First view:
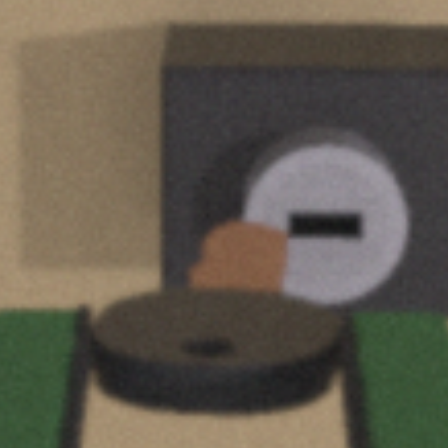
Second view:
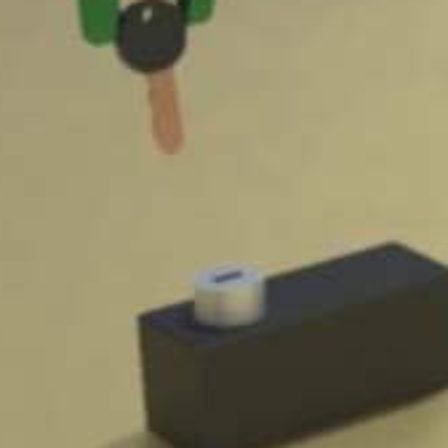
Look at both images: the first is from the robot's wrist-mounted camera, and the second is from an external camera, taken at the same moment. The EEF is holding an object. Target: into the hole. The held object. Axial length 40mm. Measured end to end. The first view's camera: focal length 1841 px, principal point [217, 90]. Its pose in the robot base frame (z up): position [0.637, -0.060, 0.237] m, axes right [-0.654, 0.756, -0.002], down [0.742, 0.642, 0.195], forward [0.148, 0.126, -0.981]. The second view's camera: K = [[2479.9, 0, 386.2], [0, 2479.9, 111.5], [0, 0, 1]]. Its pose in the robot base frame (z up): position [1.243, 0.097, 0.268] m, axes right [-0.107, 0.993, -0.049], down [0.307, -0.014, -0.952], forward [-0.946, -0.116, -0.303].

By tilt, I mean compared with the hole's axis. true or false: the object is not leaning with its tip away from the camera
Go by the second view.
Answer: false
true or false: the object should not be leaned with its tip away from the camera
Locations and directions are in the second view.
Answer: true
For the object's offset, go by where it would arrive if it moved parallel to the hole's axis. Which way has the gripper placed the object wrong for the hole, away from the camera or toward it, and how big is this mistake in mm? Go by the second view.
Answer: Away from the camera, 3 mm.
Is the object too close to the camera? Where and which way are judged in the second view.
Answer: No.
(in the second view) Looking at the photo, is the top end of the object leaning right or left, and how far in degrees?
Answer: Left, 4.5°
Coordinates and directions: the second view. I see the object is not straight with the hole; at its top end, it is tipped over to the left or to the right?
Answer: It is tipped to the left.
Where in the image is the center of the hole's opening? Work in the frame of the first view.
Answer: [325, 225]
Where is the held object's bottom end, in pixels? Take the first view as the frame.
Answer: [246, 236]
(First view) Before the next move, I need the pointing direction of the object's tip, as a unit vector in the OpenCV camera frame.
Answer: [0.09, -0.19, 0.98]
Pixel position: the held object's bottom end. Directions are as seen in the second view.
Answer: [170, 153]
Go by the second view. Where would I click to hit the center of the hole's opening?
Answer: [227, 277]
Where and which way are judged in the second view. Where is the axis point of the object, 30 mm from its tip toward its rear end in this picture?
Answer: [151, 39]
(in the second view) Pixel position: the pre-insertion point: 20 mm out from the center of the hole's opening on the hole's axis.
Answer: [222, 202]
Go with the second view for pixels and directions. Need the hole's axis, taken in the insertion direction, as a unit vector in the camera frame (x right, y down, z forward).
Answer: [0.05, 0.95, 0.30]
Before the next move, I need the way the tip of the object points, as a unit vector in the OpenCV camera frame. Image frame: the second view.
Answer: [0.12, 0.93, 0.35]
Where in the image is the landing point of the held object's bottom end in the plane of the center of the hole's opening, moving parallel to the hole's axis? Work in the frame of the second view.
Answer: [180, 277]
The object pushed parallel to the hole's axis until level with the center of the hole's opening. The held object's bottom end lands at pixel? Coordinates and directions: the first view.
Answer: [242, 153]
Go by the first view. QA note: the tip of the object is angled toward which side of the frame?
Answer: Right
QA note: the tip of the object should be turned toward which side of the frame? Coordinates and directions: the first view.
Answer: Left
